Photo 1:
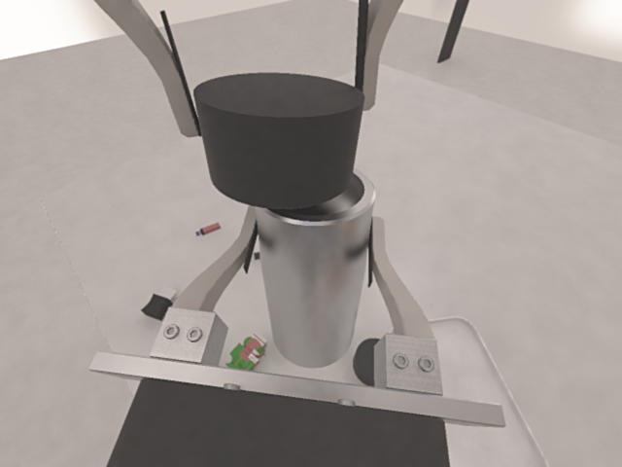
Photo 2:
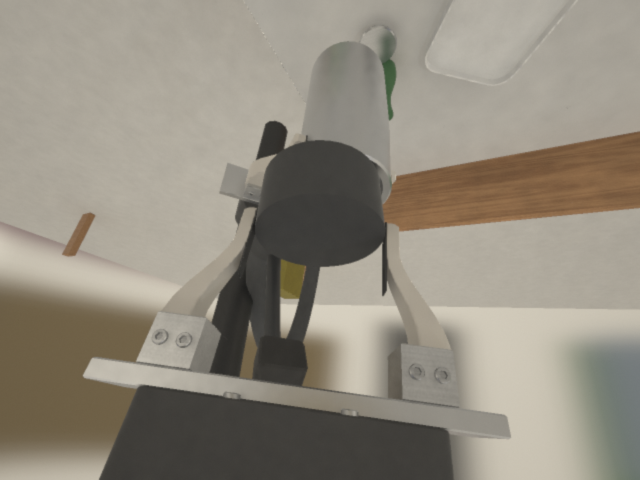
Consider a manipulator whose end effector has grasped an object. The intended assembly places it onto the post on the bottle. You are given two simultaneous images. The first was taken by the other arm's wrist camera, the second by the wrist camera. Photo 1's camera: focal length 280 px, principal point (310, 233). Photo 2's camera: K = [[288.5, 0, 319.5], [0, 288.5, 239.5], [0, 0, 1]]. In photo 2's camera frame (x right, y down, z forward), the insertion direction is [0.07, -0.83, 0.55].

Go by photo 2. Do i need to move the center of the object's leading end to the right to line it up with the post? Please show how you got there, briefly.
Leading end at (321, 187), post at (343, 190)
Gap along the axis ≈ 5.5 mm
Pushed straight on, it lands at (321, 179)
Its miss has a component of 21.8 px to the left
Scale that way ≈ 1.9 px/mm
Offset = 21.8 / 1.9 = 11.5 mm
Answer: Yes

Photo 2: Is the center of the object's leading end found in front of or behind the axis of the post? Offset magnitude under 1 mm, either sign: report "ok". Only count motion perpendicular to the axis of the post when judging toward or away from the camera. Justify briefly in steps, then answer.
Photo 2: leading end at (321, 187), post at (343, 190)
Photo 1: leading end at (282, 169), post at (314, 185)
Let g be the gap along the axis, d the offset away from photo 2's camera, and s the offset to the right in photo 2
s ≈ -11.5 mm
In photo 2 it looks -1.3 mm out along the axis: 0.73 g + 0.68 d + 0.03 s = -1.3
In photo 1 it looks 6.4 mm out along the axis: 0.86 g - 0.49 d + 0.16 s = 6.4
Solving: g = 5.4 mm, d = -7.3 mm
Answer: In front
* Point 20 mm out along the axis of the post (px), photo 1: (314, 138)
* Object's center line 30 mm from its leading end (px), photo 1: (281, 90)
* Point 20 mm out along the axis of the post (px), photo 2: (342, 220)
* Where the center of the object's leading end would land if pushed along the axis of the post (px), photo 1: (283, 181)

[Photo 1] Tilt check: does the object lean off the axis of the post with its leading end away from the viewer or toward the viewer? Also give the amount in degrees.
0°
